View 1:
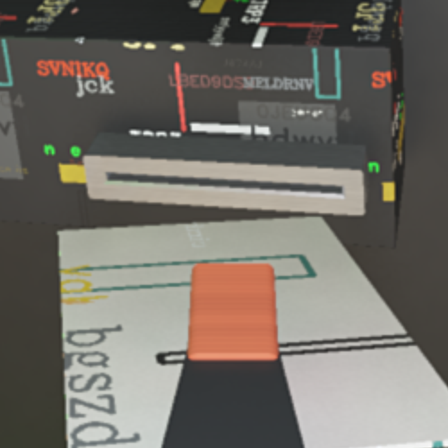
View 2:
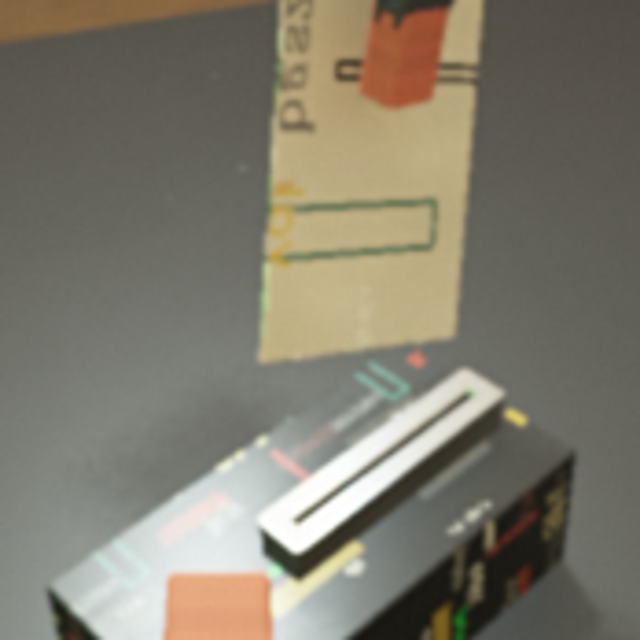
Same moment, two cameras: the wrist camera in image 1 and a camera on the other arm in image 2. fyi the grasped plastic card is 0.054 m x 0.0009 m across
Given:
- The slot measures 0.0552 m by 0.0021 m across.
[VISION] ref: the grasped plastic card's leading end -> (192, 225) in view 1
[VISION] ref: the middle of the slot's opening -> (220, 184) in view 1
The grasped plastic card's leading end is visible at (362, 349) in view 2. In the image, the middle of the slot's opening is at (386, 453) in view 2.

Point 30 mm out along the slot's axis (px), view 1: (188, 270)
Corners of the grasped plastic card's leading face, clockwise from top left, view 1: (65, 230), (314, 216), (314, 220), (65, 234)
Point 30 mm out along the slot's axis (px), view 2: (387, 347)
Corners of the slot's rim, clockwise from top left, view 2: (291, 519), (466, 389), (473, 394), (298, 524)
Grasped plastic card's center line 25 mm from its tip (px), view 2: (370, 230)
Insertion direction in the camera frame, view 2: [0.07, 0.81, 0.58]
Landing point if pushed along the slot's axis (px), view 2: (362, 436)
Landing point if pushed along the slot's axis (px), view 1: (219, 157)
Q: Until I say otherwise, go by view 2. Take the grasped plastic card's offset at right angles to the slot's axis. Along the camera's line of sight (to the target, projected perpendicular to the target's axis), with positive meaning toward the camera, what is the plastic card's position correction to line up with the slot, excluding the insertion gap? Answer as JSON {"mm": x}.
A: {"mm": 5.2}
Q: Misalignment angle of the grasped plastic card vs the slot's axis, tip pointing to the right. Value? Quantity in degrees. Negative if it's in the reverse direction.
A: -4
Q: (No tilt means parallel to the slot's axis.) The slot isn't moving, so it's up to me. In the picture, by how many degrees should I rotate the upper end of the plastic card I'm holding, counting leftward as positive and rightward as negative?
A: 4°
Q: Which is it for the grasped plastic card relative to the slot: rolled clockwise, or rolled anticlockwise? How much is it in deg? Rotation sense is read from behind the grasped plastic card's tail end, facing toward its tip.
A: 4° clockwise
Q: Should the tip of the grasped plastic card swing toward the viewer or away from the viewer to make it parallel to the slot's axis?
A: Away
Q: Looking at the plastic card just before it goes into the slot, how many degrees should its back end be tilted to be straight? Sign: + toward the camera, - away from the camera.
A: +27°
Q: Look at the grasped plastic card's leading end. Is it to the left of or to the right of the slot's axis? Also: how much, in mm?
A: 5.2 mm left
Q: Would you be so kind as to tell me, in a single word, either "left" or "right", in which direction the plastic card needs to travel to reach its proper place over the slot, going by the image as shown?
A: right
